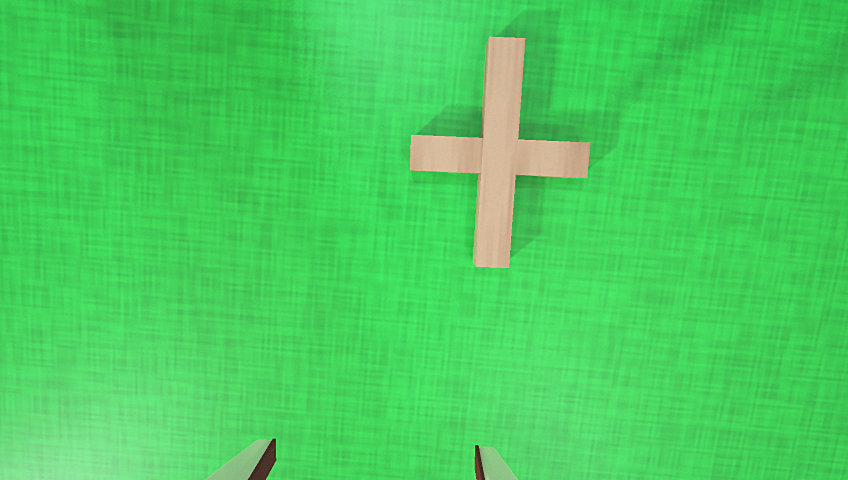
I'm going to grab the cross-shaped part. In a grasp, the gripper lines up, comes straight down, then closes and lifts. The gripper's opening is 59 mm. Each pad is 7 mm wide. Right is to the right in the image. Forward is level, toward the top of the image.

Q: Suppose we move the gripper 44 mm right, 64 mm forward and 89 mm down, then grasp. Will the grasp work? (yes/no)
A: yes

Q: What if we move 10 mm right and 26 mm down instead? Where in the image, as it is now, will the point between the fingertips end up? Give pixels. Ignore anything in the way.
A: (412, 407)
